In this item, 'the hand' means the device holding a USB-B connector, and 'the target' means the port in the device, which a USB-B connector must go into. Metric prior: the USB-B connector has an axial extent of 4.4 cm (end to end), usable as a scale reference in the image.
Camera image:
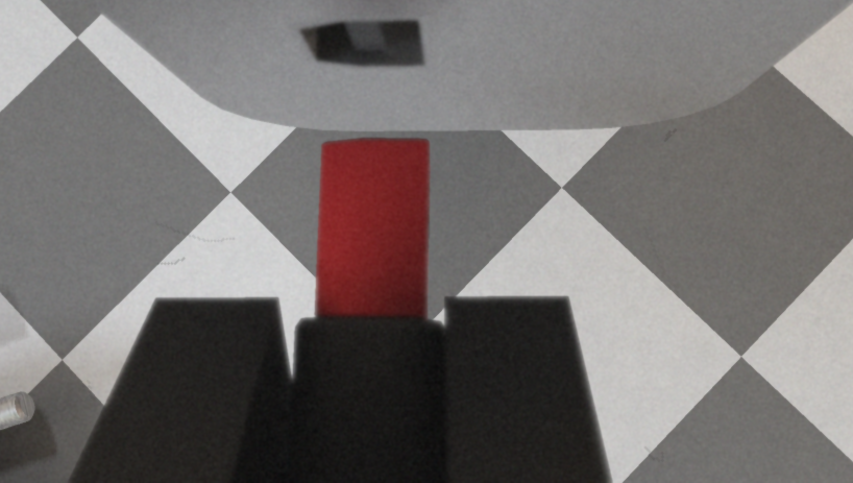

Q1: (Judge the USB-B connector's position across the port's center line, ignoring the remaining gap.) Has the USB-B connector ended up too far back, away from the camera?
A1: Yes
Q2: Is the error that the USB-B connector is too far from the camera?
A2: Yes
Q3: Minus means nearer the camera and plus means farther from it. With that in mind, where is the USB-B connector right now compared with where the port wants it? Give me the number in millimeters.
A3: +4 mm
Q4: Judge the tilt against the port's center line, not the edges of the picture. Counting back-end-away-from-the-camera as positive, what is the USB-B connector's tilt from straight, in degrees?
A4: -3 degrees
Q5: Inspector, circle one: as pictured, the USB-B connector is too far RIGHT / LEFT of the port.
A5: Right
